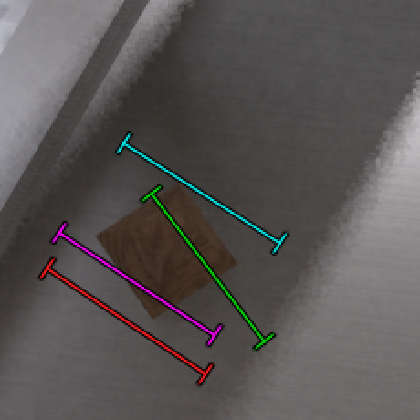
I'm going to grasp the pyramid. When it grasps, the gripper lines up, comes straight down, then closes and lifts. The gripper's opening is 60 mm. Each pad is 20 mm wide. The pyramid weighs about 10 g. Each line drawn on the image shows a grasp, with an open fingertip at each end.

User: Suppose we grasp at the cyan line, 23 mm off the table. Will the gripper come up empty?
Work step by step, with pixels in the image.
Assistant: Open fingertips: [123, 143] and [279, 243]
Way in: clear.
The fingers overlap it by 6 mm from their tips.
They meet a corner or a slope.
That's too steep for friction to hold.
Answer: Yes.
